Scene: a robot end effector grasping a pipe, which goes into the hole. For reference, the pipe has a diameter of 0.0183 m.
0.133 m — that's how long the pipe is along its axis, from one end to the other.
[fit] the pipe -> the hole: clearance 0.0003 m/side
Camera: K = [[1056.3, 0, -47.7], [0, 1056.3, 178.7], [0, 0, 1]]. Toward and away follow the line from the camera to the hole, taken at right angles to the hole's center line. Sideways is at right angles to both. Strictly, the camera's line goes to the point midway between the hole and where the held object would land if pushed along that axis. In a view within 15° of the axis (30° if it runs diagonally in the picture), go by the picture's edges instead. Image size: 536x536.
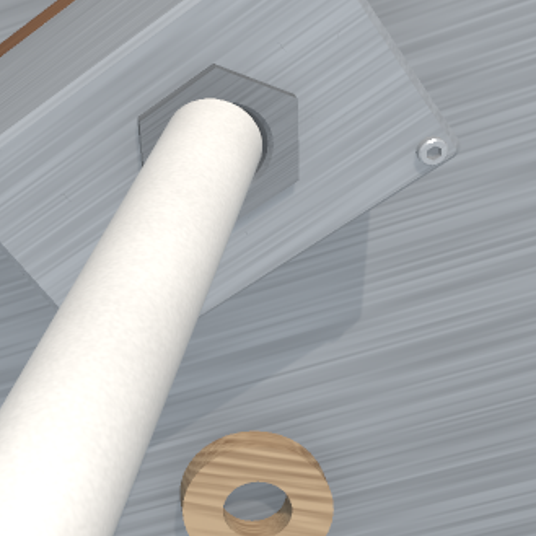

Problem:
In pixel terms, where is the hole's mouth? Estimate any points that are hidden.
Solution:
(220, 151)
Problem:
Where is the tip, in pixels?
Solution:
(212, 143)
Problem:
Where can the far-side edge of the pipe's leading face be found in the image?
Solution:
(232, 184)
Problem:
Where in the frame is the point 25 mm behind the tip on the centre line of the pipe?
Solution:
(182, 204)
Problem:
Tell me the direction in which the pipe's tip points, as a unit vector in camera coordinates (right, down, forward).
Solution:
[0.40, -0.45, 0.80]
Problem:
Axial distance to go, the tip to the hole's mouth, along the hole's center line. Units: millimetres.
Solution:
4.9 mm
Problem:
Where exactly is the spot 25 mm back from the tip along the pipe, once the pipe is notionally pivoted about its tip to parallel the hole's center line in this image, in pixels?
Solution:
(245, 203)
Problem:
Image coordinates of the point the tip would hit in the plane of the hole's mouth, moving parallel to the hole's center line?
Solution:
(207, 133)
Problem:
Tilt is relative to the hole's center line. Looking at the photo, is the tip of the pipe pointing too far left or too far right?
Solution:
It's pointing too far right.
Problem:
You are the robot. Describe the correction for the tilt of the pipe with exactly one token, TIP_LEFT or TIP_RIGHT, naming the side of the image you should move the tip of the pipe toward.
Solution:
TIP_LEFT
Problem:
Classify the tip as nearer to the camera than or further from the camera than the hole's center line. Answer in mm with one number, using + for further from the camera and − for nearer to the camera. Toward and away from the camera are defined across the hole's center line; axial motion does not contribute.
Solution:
-4.8
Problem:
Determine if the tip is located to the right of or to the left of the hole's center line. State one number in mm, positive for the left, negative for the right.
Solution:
+0.5
